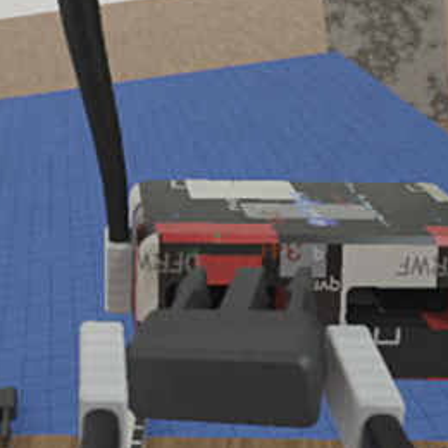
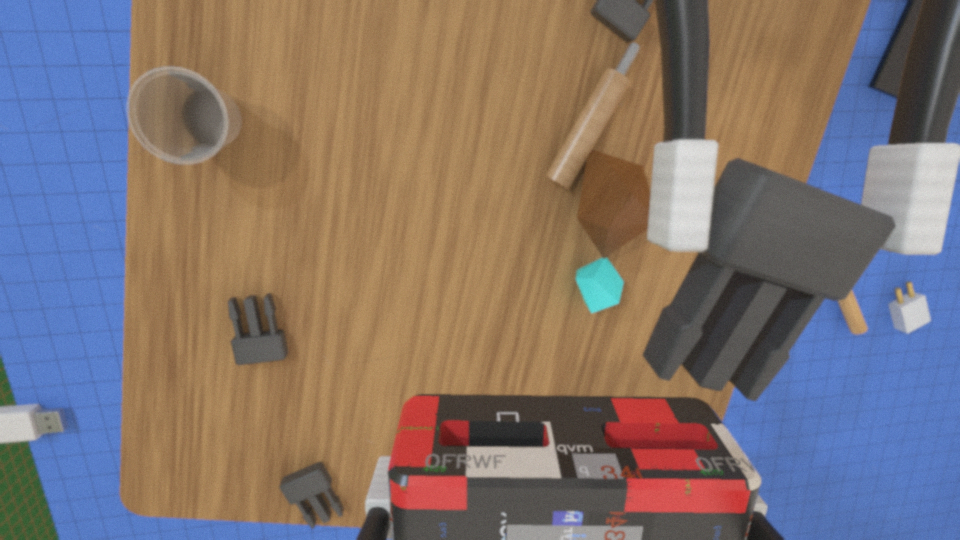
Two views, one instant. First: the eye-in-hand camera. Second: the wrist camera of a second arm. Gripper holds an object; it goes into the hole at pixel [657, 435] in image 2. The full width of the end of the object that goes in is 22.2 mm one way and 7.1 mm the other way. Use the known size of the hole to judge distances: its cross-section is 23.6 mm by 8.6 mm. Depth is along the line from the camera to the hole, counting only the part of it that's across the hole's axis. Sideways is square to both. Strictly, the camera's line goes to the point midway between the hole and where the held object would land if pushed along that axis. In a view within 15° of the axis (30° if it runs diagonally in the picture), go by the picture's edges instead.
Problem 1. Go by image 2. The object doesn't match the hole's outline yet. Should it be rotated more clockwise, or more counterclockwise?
It should be rotated more clockwise.
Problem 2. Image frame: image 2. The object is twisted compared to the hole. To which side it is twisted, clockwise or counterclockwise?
Counterclockwise
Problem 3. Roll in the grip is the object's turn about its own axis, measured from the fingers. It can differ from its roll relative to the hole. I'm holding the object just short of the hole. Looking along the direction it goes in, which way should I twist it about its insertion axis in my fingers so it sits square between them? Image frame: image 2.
Clockwise
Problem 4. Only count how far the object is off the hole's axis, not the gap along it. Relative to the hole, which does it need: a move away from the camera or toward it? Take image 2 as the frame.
away
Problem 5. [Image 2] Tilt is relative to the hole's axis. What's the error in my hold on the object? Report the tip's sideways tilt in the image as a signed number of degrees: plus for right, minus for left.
-17°
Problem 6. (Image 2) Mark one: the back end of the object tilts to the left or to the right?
right
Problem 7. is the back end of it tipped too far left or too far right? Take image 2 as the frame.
right
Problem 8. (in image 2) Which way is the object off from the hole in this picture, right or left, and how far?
Right, 5.4 mm
